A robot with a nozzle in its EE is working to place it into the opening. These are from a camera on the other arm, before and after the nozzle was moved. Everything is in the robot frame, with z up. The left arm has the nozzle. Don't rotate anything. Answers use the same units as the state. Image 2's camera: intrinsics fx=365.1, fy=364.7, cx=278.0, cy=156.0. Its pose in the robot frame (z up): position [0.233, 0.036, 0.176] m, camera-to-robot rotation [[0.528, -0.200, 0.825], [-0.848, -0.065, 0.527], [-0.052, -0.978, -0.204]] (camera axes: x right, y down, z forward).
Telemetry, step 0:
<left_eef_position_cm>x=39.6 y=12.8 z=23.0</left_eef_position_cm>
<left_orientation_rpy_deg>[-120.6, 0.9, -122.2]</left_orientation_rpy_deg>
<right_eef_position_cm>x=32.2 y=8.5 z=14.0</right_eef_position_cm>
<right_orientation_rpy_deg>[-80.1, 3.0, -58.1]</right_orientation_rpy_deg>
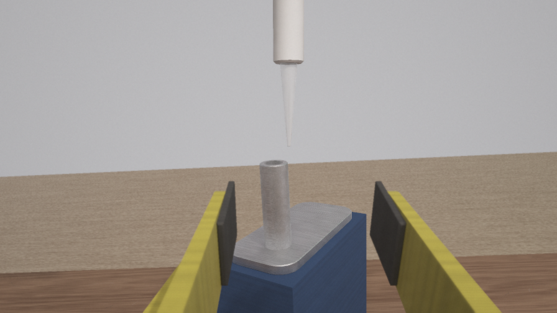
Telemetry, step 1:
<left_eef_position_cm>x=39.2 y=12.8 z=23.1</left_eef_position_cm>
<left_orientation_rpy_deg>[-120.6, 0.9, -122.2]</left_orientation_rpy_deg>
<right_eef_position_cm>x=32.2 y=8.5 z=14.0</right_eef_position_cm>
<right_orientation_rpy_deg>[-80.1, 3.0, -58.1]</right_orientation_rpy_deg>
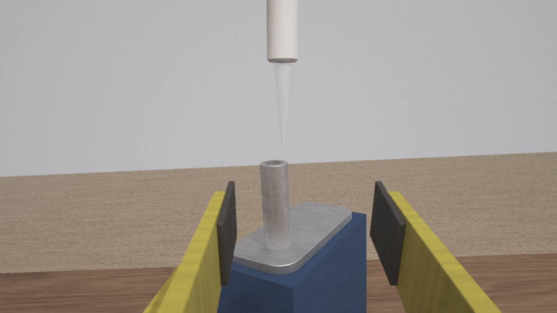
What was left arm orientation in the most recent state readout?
[-120.6, 0.9, -122.2]

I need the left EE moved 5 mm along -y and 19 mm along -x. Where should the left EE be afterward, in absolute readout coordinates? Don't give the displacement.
x=37.3 y=12.3 z=23.1

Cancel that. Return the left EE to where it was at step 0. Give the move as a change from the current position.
x=0.4 y=0.0 z=-0.1
